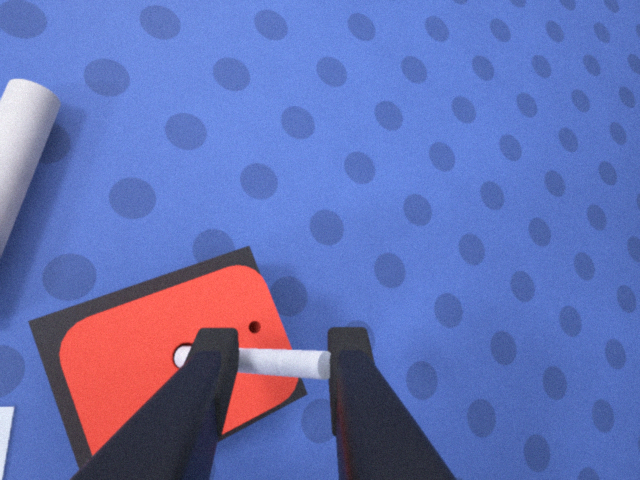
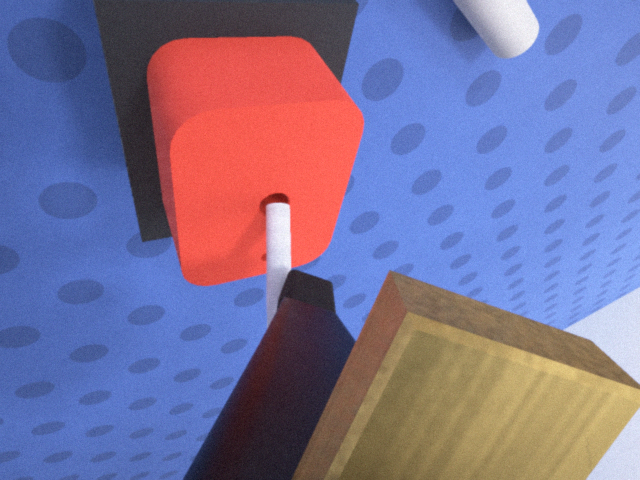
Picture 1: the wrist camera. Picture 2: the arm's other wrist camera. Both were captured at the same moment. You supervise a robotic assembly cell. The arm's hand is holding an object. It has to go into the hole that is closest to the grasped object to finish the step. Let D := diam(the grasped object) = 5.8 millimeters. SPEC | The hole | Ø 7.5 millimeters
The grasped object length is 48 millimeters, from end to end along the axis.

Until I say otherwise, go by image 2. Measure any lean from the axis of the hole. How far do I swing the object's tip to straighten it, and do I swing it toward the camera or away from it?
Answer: 21°, away from the camera

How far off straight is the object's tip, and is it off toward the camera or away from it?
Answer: 21°, toward the camera
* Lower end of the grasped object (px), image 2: (277, 206)
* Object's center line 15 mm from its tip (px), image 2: (278, 267)
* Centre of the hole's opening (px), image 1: (187, 356)
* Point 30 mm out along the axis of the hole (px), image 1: (201, 357)
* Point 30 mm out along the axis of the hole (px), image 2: (320, 305)
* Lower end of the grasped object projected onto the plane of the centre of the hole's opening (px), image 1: (183, 357)
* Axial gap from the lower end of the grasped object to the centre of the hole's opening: 1.6 mm
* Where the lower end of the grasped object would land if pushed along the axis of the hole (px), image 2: (275, 201)
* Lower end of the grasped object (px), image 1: (183, 357)

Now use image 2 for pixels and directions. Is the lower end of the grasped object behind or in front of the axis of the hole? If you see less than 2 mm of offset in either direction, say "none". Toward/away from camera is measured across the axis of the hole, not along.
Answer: none

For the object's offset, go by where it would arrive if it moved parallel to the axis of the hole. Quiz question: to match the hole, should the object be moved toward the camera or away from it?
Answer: Away from it
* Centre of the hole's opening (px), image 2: (274, 205)
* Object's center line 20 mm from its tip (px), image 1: (233, 359)
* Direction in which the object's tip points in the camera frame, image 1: [-0.80, 0.12, 0.59]

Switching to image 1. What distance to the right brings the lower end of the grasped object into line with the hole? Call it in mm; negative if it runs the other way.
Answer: 1.1

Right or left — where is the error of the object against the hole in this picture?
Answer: Left
